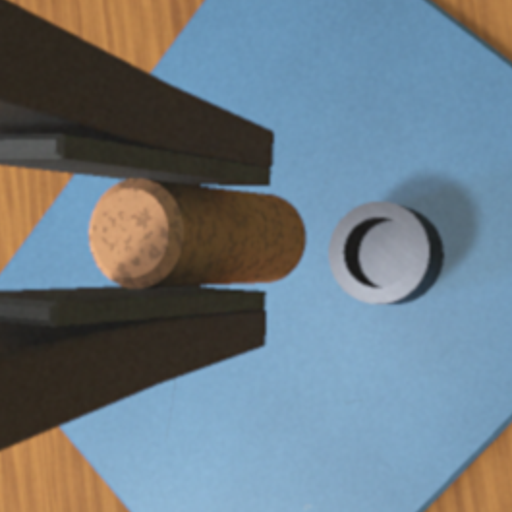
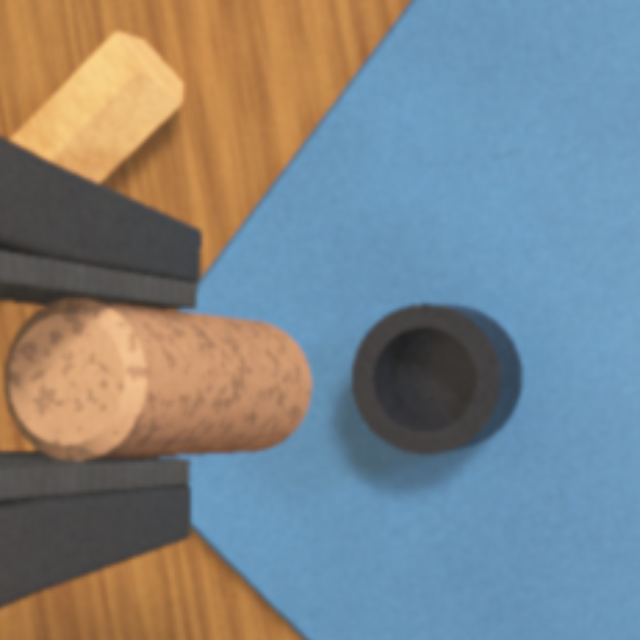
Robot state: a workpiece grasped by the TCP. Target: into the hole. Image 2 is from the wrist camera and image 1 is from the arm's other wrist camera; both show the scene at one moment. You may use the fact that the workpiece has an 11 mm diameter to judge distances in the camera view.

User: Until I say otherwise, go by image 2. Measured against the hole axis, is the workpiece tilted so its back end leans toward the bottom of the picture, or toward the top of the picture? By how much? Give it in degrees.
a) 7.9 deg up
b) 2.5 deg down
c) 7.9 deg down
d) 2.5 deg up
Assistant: d
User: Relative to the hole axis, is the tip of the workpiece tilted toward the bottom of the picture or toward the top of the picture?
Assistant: Down
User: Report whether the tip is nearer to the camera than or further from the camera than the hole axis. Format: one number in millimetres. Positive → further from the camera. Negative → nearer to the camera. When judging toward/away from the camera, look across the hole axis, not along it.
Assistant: 0
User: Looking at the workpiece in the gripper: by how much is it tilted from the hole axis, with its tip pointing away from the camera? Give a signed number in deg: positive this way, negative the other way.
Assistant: +1.3
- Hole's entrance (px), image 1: [377, 252]
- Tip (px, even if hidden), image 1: [267, 238]
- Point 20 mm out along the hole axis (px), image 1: [333, 245]
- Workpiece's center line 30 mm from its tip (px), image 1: [146, 233]
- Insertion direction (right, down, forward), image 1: [0.52, 0.06, 0.85]
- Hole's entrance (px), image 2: [424, 379]
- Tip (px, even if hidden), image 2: [253, 386]
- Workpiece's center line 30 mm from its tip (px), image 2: [88, 379]
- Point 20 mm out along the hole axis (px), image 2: [359, 385]
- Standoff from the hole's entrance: 45 mm
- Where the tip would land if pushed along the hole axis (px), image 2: [420, 373]
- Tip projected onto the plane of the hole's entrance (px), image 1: [380, 256]
